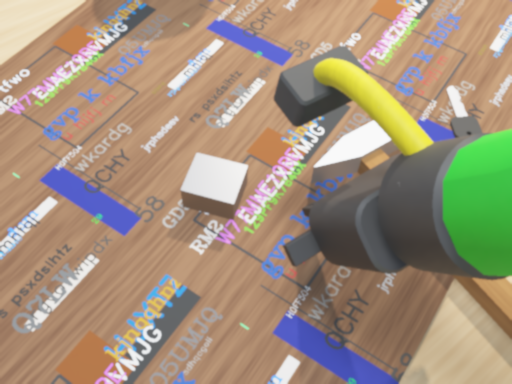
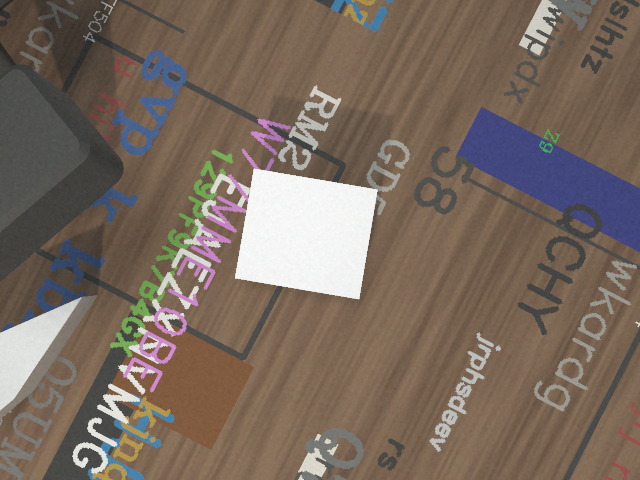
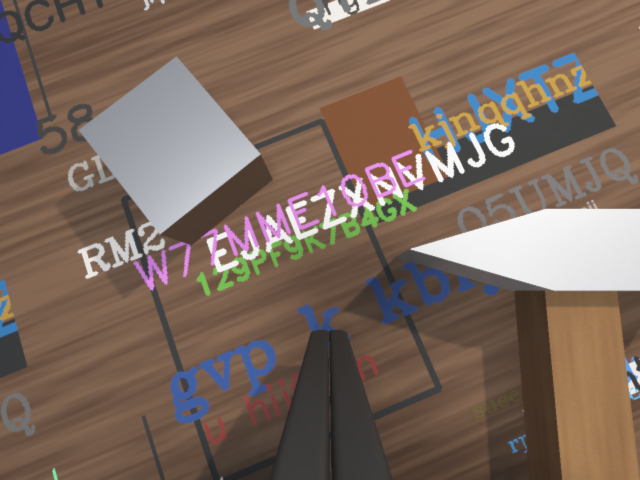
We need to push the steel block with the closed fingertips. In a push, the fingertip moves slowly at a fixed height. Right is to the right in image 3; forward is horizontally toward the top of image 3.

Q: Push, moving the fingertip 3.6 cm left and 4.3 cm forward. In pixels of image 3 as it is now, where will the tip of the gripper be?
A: (205, 184)

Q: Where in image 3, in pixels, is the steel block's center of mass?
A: (184, 157)

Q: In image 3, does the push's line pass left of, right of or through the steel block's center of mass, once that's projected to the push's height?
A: Through it

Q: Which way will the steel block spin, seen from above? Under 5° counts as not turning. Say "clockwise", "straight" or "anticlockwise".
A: straight
